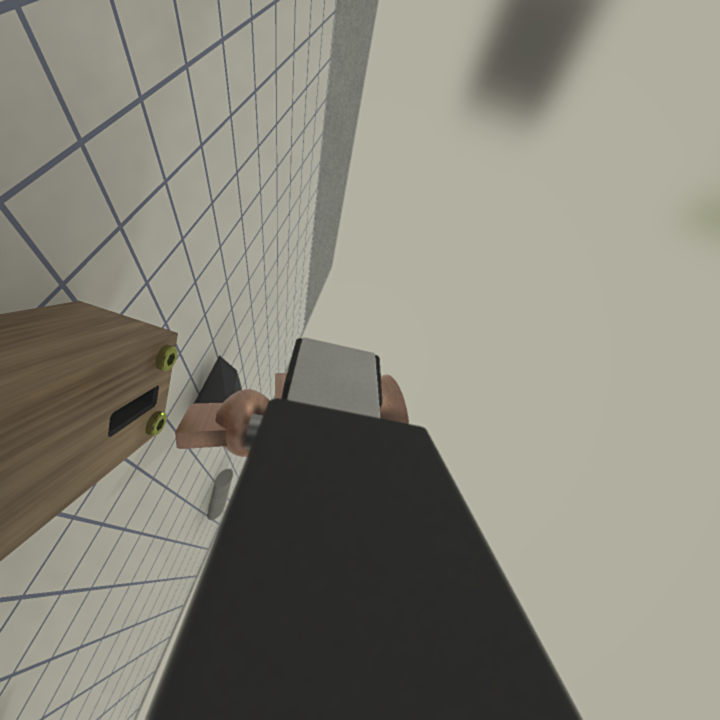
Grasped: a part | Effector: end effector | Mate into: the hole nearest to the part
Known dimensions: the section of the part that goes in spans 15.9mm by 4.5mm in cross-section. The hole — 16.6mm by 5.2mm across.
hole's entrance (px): (135, 409)
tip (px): (183, 424)
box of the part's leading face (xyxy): [174, 404, 191, 448]
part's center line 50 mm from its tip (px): (376, 415)
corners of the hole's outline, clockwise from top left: (112, 415), (157, 387), (155, 404), (110, 434)
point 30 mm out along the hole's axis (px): (250, 446)
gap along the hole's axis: 12.6 mm
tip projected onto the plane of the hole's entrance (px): (135, 409)
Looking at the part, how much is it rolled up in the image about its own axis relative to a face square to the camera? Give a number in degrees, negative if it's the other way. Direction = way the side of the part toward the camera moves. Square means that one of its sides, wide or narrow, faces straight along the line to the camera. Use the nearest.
-27
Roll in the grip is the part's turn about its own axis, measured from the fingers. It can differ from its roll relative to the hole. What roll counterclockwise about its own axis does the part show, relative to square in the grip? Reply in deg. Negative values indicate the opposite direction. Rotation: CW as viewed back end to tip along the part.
-22
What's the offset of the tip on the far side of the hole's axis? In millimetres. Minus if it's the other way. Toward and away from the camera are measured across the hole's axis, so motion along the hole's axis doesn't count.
-0.2
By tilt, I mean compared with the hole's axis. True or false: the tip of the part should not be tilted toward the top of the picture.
False
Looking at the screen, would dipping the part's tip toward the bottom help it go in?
No
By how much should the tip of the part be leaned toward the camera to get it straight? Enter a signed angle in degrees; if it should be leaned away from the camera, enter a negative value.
-6°
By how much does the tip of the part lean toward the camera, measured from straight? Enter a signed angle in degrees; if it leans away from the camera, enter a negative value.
6°
